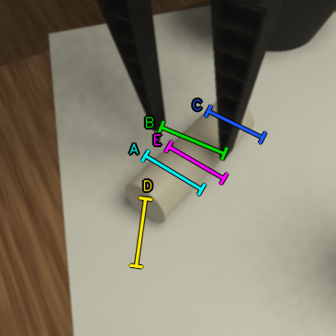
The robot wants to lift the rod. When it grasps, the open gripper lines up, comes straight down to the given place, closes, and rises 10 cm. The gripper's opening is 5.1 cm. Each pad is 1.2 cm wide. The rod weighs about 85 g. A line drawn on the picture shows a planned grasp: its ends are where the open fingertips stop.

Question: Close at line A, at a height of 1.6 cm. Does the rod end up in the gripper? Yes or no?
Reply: Yes
